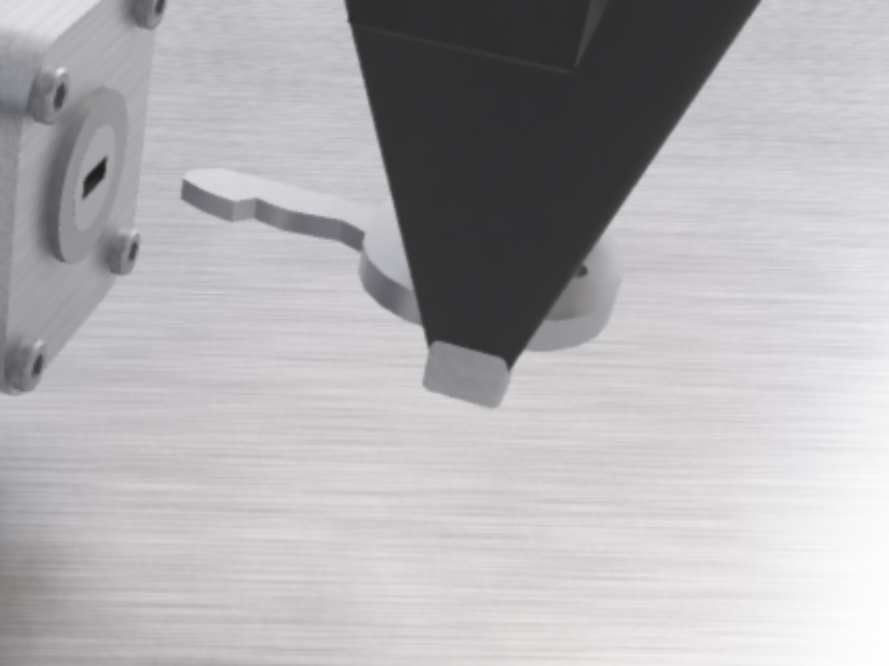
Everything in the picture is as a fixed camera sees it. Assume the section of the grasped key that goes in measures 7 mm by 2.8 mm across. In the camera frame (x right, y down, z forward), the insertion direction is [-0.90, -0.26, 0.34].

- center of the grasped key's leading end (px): (184, 184)
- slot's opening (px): (94, 177)
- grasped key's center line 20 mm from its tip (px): (352, 228)
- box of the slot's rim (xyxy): [81, 153, 107, 202]
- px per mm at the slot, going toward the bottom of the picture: 8.4
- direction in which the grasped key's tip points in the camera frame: [-0.90, -0.26, 0.35]
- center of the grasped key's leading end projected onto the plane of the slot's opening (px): (95, 162)
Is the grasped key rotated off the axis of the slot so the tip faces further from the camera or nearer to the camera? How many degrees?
1° further
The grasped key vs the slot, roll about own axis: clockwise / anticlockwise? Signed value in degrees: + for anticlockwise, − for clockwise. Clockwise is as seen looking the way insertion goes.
2
